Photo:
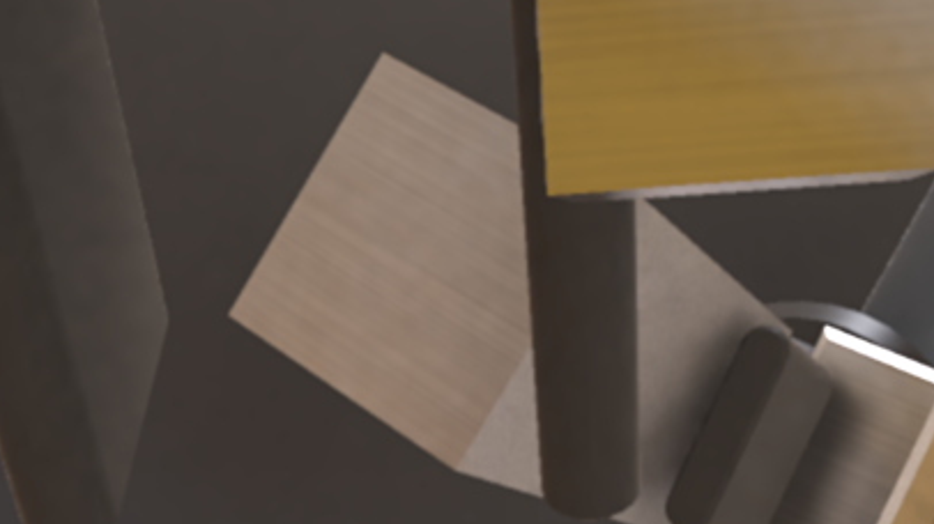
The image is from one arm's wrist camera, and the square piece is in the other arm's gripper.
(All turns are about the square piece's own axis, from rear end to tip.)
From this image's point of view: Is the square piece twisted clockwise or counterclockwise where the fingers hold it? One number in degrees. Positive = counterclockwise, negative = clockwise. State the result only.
-6.6
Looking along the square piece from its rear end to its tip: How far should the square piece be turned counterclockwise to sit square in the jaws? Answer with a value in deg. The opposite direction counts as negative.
-6.6
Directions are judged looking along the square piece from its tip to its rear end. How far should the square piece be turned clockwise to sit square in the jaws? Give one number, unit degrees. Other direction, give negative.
-6.6
